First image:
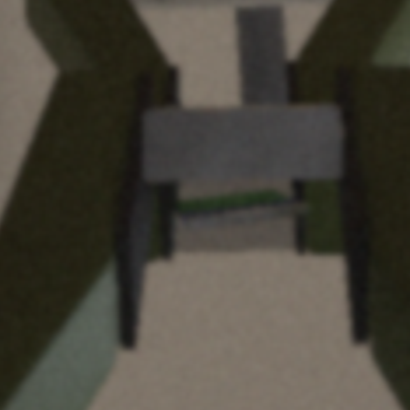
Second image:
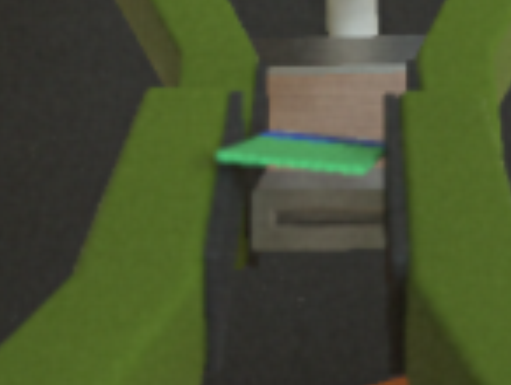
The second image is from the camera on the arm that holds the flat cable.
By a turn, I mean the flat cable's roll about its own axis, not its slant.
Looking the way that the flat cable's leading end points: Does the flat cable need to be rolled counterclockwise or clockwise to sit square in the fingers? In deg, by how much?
counterclockwise, 4 degrees
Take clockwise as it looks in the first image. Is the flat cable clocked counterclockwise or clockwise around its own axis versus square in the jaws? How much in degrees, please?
counterclockwise, 4 degrees
